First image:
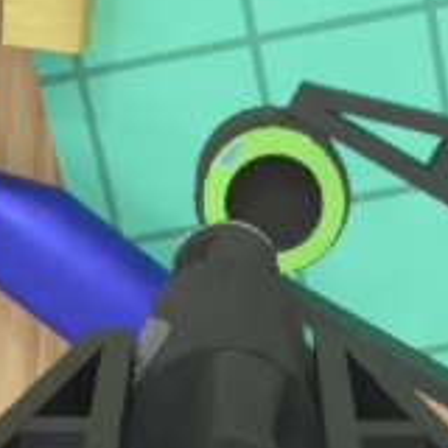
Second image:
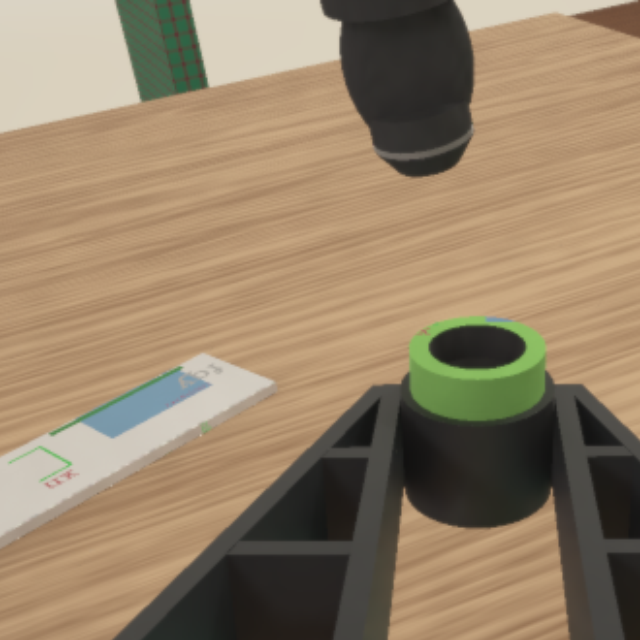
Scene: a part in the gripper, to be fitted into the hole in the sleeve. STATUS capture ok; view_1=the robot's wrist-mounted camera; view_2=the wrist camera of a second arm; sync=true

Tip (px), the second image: (428, 162)
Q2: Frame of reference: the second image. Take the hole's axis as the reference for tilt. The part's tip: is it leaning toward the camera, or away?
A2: away
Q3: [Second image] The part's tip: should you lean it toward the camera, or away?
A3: toward
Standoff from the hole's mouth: 2.54 cm
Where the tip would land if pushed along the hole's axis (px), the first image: (224, 228)
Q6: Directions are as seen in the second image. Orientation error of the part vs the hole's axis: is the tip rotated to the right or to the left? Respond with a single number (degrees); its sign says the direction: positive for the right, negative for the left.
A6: 10
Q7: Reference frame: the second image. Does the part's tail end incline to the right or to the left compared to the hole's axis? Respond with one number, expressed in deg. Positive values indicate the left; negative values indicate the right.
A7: 10
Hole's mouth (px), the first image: (274, 203)
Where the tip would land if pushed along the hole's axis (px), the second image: (433, 332)
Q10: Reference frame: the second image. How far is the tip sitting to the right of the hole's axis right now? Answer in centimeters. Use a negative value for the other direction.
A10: -0.63
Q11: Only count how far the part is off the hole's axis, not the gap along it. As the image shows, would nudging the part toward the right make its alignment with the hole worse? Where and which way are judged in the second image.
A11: No
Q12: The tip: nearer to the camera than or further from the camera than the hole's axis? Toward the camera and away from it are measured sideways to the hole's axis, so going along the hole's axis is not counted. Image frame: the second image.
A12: Further
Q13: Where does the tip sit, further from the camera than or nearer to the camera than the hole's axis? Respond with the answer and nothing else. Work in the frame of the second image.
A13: Further
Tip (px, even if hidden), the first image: (225, 261)
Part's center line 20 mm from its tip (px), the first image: (225, 324)
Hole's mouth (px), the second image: (477, 346)
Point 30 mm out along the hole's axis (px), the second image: (476, 138)
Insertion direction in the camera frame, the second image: [0.00, 0.84, 0.55]
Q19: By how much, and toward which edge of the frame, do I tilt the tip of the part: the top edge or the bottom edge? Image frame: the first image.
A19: 11° toward the bottom edge
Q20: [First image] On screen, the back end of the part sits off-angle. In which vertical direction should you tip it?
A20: Up
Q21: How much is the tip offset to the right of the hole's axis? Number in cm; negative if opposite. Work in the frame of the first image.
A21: -0.69
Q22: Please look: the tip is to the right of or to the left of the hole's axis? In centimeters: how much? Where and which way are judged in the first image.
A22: 0.69 cm left
